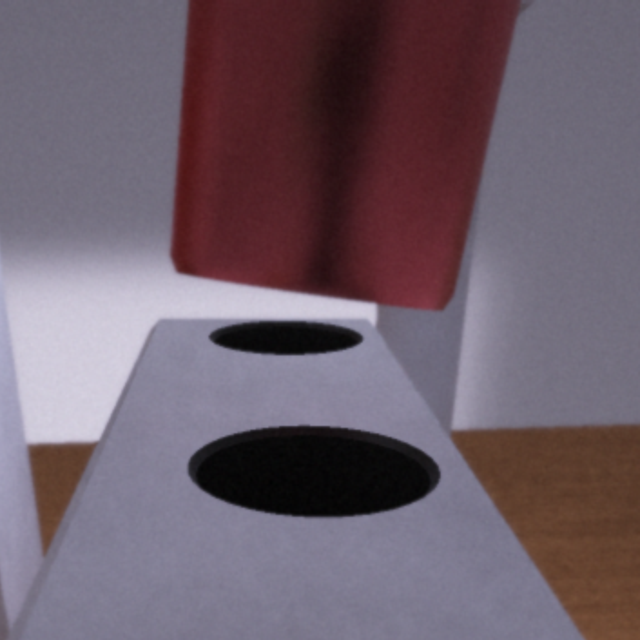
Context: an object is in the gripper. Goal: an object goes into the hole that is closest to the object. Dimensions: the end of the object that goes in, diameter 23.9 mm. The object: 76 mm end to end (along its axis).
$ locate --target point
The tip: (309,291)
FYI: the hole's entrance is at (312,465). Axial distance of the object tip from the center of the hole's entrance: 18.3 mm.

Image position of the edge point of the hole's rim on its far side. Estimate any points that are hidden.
(313,428)
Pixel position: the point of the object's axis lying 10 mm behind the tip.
(329,151)
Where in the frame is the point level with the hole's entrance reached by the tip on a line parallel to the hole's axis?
(299,495)
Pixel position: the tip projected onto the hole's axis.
(322,276)
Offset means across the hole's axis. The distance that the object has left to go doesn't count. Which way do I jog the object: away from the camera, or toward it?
away
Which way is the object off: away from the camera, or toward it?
toward
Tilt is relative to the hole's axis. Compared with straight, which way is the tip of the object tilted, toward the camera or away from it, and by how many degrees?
Toward the camera, 8°
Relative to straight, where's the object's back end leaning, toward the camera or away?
It's leaning away from the camera.
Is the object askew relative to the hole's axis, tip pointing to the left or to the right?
Left
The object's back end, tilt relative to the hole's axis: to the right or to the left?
Right
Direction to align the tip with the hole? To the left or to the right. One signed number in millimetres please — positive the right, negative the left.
1.1
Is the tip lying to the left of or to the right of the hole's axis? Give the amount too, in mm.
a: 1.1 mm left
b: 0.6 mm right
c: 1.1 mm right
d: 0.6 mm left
a
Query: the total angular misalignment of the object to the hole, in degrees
10
